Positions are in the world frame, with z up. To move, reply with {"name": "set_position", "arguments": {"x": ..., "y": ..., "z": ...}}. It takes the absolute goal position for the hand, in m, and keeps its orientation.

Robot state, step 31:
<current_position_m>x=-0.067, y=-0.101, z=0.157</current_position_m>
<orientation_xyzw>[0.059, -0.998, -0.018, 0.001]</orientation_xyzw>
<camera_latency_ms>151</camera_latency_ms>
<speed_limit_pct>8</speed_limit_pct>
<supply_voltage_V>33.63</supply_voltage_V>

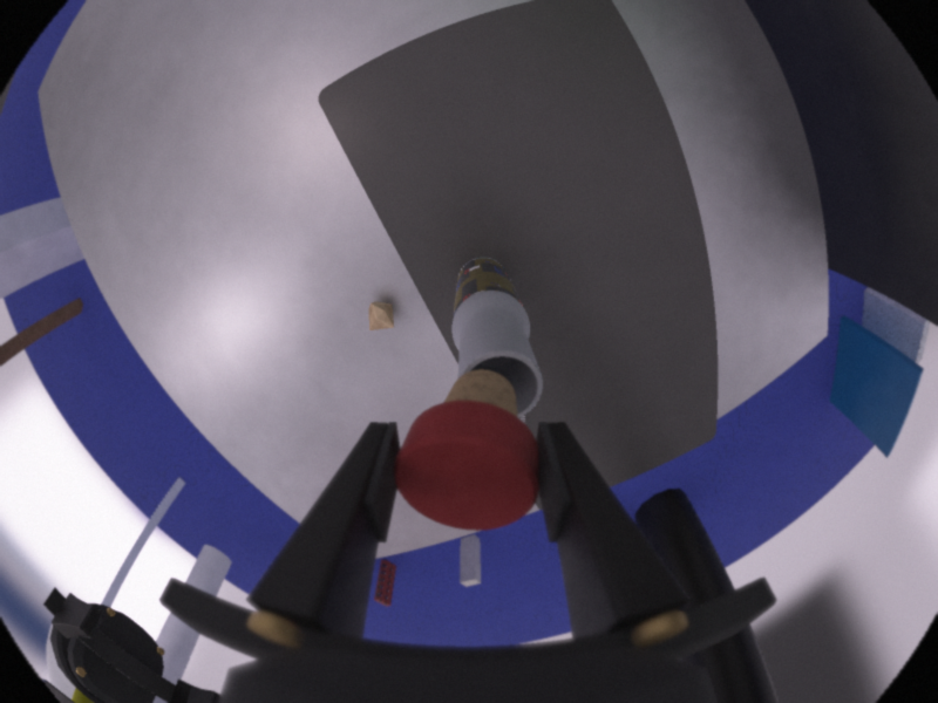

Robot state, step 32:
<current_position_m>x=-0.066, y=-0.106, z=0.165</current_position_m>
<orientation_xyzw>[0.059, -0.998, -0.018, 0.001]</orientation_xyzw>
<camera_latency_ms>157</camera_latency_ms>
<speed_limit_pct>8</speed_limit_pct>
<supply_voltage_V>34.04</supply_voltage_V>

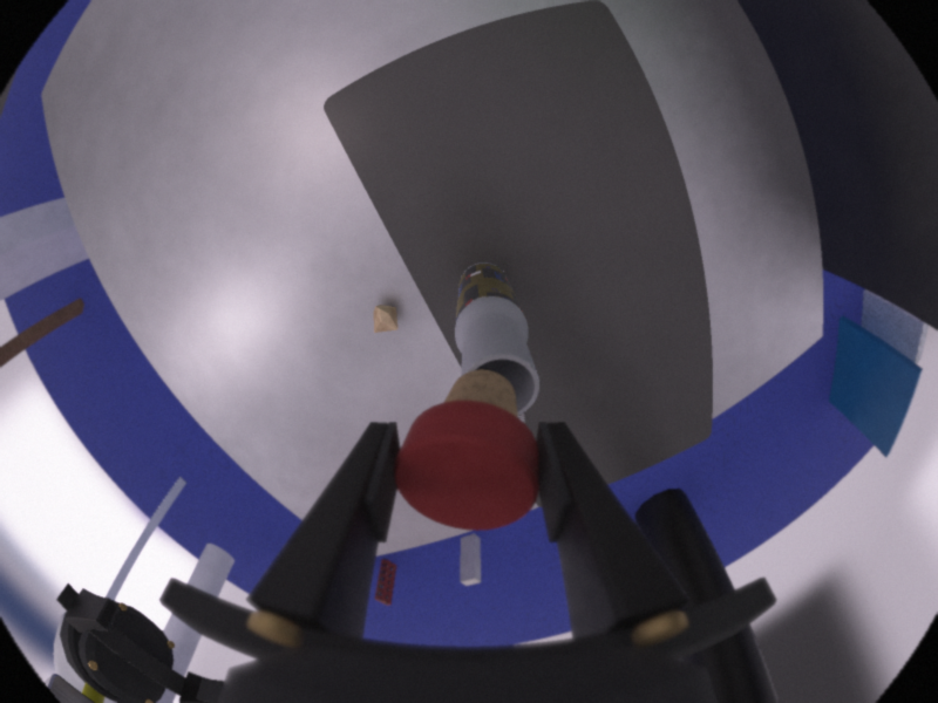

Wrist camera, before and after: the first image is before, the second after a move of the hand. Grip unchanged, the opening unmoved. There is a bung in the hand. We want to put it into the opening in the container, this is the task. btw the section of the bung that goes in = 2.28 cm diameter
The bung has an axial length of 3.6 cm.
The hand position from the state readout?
x=-0.066, y=-0.106, z=0.165
